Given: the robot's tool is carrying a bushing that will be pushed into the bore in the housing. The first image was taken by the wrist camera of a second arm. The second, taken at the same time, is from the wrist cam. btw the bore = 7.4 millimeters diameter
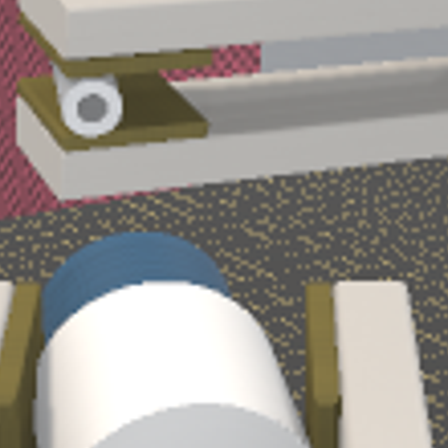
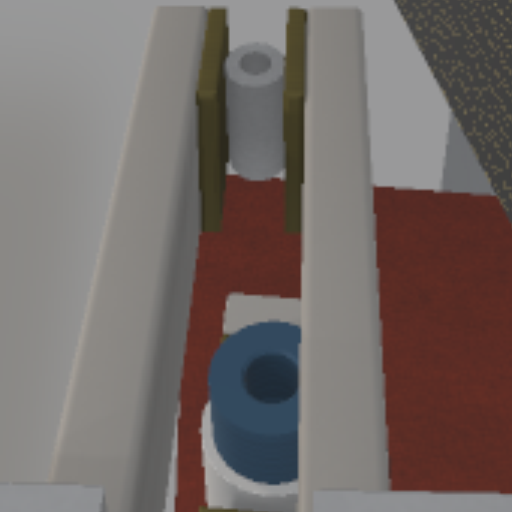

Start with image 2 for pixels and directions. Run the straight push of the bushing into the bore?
No. Shift the bushing 1 mm right and 1 mm away from the camera. Then slide it straight in.
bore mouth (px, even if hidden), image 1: (134, 318)
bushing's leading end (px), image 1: (92, 108)
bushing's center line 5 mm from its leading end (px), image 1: (87, 90)
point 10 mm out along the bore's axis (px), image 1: (119, 262)
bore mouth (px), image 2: (272, 376)
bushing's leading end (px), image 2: (258, 157)
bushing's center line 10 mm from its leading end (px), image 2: (256, 94)
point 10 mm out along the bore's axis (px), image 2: (271, 329)
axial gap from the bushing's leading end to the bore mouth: 43 mm
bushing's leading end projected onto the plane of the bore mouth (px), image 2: (266, 386)
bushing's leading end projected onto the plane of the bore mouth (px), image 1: (152, 310)
